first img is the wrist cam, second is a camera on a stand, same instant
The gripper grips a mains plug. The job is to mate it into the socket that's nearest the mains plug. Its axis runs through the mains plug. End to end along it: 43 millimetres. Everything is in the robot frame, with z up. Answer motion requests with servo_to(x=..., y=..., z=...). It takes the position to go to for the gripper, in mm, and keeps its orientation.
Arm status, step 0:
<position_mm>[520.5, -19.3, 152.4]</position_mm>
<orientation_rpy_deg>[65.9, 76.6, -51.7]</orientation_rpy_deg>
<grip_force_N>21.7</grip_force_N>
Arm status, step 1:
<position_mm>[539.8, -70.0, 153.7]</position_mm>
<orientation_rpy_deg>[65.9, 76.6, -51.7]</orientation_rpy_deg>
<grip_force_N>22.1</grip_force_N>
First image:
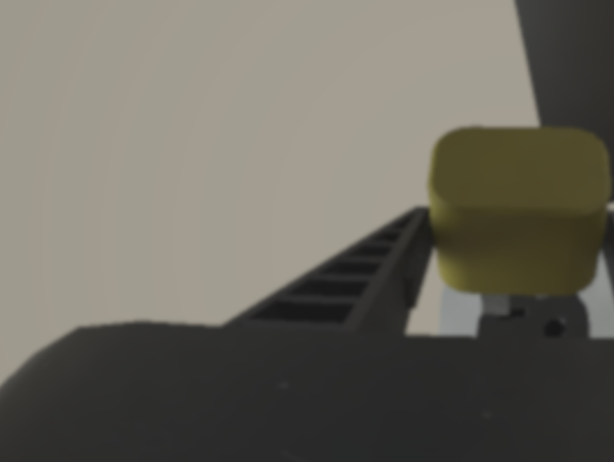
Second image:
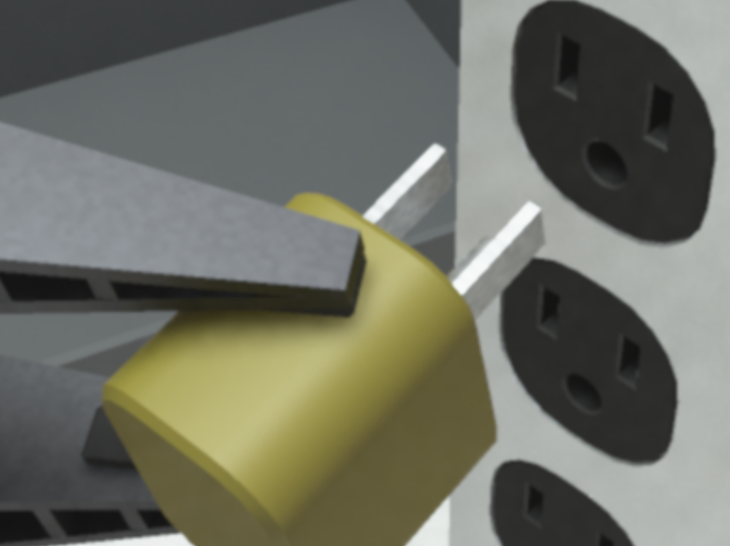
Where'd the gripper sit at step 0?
[520.5, -19.3, 152.4]
